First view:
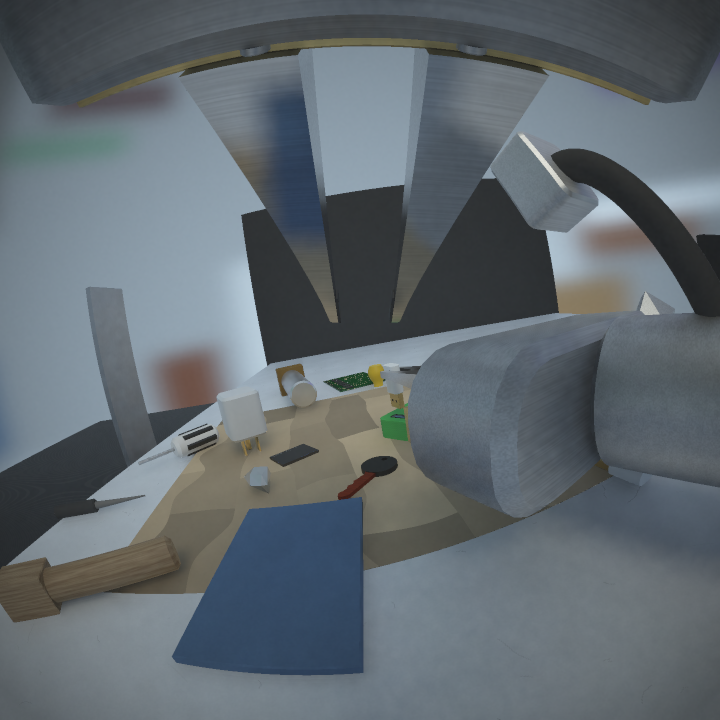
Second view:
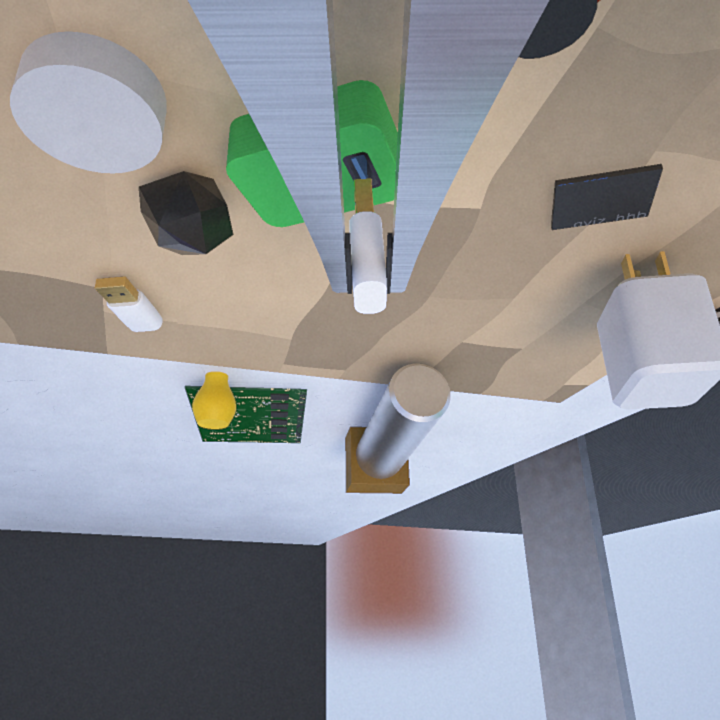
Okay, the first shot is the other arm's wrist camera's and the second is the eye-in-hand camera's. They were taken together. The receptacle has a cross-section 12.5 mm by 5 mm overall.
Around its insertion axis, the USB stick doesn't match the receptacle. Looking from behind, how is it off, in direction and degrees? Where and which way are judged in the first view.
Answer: Clockwise by 19°

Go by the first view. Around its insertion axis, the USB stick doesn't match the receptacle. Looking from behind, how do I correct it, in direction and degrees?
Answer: Counter-clockwise by 19°

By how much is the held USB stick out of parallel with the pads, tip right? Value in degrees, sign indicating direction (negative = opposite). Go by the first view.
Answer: 3

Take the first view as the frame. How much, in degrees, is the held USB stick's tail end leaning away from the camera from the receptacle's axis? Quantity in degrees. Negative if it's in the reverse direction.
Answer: -3

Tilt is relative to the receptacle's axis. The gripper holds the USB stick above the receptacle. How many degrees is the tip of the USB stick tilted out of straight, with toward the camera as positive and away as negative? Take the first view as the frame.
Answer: -3°

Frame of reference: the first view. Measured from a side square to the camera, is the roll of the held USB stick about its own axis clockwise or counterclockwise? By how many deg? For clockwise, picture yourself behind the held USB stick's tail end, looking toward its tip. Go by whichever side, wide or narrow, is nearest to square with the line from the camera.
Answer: Can't tell exactly from this view: somewhere between 24 degrees counterclockwise and 54 degrees counterclockwise. I'd look again from closer, or from another side.

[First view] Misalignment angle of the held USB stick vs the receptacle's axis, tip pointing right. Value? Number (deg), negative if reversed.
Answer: 1

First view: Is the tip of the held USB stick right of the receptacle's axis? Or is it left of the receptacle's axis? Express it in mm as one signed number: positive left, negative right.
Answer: -0.1
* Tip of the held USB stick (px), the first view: (398, 406)
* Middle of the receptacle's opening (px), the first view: (399, 416)
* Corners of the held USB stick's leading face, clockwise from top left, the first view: (391, 406), (396, 404), (405, 407), (400, 409)
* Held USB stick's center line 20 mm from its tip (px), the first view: (393, 381)
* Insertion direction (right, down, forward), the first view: [0.18, 0.97, 0.14]
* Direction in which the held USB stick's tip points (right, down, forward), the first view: [0.19, 0.96, 0.19]
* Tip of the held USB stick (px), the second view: (362, 194)
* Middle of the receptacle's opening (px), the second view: (362, 171)
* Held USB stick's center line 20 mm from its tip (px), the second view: (367, 254)
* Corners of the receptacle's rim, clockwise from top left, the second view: (346, 159), (363, 154), (378, 184), (361, 188)
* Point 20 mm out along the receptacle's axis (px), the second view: (364, 231)
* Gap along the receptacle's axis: 7.7 mm
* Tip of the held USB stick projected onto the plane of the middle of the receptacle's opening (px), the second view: (362, 171)
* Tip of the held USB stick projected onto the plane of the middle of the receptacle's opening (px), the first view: (399, 416)

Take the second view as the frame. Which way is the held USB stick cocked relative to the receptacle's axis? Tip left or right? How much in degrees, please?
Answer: 2 degrees left

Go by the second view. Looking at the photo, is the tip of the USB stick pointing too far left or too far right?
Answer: It's pointing too far left.
